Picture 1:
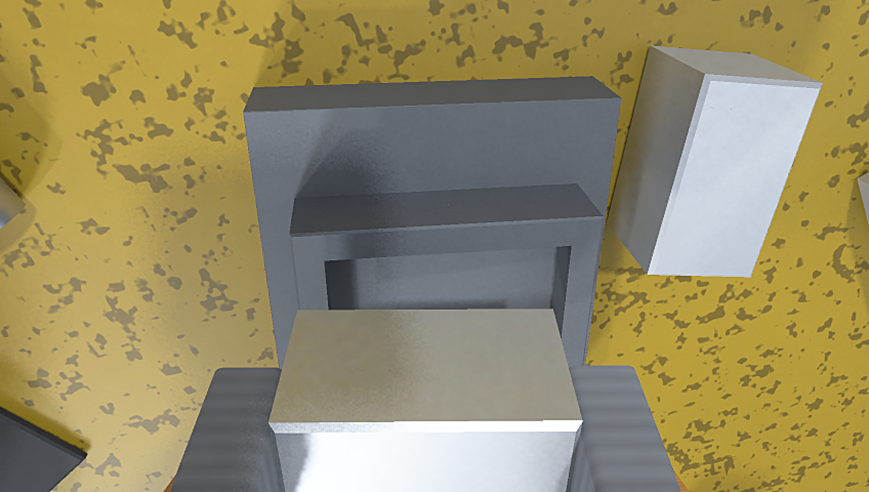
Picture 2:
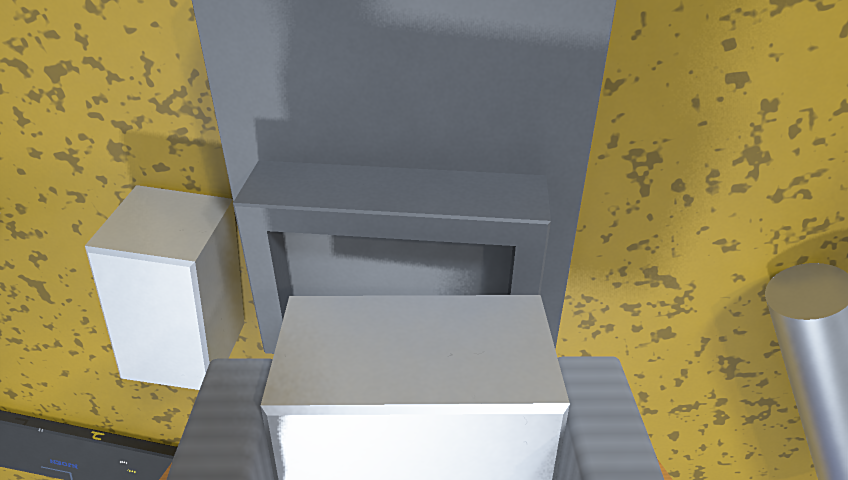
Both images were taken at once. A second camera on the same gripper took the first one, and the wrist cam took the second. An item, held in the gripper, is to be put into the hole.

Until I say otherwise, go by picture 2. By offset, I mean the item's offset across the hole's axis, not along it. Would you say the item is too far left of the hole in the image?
No
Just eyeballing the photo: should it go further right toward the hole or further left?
It should go further left.
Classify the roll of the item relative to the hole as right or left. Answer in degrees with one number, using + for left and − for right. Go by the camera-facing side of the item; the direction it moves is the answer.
0.0
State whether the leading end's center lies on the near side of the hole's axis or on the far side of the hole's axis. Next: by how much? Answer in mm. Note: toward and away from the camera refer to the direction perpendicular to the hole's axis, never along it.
0.8 mm to the near side
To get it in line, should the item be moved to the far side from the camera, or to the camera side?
To the far side from the camera, 0.8 mm.
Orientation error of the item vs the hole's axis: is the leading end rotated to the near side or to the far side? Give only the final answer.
Far side
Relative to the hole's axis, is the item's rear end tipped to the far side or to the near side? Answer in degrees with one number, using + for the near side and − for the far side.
5.1
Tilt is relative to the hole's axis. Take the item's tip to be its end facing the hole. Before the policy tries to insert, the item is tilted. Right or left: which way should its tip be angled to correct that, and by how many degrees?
Right, 5.7 degrees
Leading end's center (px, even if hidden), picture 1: (425, 359)
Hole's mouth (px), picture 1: (449, 315)
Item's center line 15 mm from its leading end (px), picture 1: (426, 433)
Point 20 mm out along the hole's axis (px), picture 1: (469, 391)
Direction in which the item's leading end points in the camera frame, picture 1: [-0.01, -0.54, 0.84]
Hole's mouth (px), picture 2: (391, 295)
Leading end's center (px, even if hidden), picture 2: (415, 345)
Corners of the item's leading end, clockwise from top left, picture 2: (296, 297), (533, 296), (522, 388), (308, 390)
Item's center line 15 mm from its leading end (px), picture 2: (415, 417)
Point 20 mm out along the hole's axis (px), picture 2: (373, 382)
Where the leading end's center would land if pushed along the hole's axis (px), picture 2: (422, 297)
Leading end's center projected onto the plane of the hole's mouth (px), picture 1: (418, 317)
